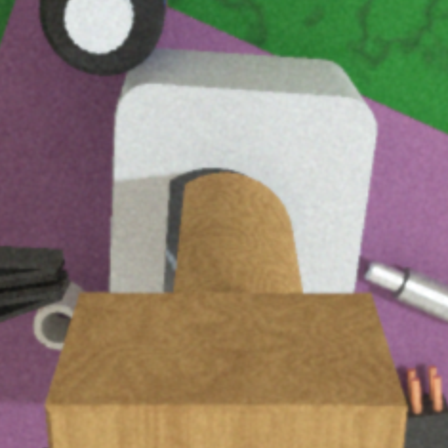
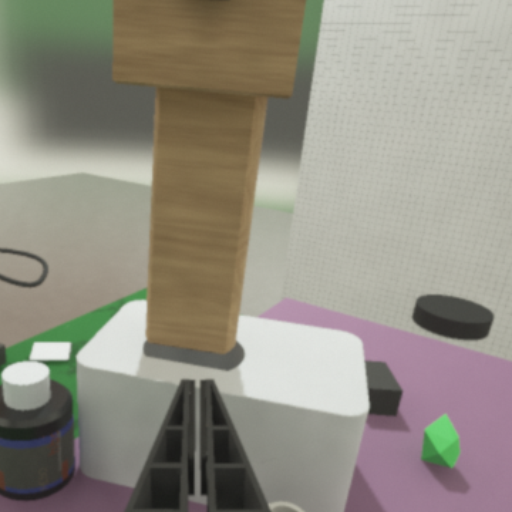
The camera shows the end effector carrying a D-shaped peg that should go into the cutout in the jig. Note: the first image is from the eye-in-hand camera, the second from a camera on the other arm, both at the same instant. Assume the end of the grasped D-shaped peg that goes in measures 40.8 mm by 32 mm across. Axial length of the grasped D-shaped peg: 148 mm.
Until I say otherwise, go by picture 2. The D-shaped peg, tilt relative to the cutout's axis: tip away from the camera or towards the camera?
away
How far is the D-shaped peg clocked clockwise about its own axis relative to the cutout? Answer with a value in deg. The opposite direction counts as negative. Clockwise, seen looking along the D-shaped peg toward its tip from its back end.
-4.5
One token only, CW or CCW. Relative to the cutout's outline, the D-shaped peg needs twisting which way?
CW
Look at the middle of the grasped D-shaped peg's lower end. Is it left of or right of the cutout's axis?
left
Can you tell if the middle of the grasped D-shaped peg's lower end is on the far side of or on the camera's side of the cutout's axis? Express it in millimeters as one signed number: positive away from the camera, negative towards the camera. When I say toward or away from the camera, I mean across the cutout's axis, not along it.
4.0
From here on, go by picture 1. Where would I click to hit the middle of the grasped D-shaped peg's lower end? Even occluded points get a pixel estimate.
(224, 236)
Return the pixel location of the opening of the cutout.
(212, 240)
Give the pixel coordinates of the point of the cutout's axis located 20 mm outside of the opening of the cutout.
(213, 264)
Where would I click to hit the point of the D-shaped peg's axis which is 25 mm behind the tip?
(224, 269)
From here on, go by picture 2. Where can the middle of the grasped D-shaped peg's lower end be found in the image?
(190, 337)
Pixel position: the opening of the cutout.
(194, 349)
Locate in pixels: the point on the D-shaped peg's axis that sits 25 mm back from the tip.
(195, 286)
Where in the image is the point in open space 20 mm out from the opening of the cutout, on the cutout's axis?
(197, 307)
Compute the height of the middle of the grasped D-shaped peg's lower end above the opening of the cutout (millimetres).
3.4
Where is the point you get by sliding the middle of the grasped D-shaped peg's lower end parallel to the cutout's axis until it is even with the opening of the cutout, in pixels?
(190, 344)
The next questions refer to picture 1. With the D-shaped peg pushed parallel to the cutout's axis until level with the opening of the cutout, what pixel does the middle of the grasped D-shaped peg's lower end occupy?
(224, 232)
